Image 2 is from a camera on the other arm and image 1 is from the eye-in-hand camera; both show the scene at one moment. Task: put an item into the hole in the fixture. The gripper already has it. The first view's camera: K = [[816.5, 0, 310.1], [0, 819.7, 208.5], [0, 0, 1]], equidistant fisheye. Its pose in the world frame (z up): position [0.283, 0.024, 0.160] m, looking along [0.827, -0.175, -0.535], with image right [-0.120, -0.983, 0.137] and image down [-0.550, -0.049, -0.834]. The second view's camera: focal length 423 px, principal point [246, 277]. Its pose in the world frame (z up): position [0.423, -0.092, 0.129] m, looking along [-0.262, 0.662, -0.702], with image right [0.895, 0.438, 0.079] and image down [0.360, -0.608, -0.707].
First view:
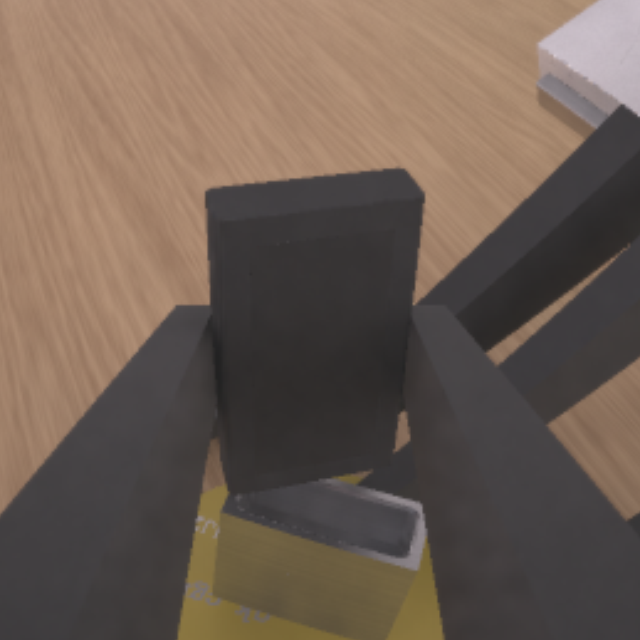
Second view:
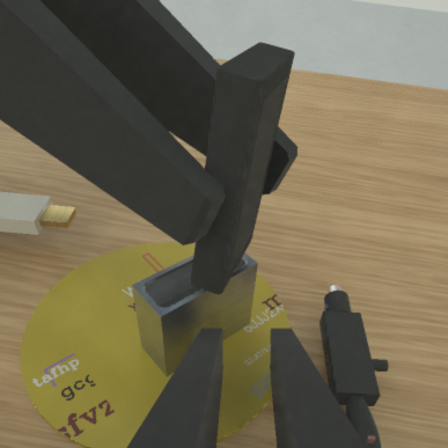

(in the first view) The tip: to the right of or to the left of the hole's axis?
left
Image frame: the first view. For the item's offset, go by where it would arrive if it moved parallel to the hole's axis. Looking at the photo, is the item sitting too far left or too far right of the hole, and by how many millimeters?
Too far left, 6.1 mm
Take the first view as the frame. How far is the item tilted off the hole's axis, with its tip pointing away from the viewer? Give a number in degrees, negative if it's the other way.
-1
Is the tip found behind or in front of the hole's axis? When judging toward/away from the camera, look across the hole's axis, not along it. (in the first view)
behind
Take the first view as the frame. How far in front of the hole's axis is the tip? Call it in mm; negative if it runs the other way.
-5.3
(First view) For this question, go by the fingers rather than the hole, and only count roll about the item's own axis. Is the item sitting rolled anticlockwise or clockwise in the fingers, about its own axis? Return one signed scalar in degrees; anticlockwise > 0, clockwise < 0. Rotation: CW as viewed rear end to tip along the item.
15
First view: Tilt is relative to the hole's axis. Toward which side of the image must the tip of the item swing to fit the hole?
Left
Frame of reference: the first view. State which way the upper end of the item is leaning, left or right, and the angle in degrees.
Left, 7 degrees
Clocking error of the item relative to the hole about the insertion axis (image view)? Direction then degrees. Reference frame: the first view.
CCW 31 deg
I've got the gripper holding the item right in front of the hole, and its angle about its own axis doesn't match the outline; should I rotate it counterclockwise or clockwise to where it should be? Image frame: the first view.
Rotate it 31° clockwise.
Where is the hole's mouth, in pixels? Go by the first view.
[329, 510]
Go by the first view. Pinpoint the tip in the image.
[307, 463]
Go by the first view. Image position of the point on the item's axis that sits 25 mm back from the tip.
[310, 364]
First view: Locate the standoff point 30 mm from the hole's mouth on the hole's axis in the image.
[357, 403]
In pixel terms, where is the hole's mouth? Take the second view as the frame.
[197, 273]
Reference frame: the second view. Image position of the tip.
[223, 259]
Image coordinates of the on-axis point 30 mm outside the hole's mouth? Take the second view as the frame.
[197, 193]
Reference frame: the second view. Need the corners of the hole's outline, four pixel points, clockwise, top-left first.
[142, 286], [226, 244], [248, 262], [163, 308]
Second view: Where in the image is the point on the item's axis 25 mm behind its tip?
[236, 189]
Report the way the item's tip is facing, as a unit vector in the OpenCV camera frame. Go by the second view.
[-0.18, 0.74, 0.64]
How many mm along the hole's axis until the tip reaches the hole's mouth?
5.9 mm
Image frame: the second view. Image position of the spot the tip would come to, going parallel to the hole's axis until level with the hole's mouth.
[222, 273]
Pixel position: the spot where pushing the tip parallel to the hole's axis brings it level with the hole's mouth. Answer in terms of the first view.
[303, 482]
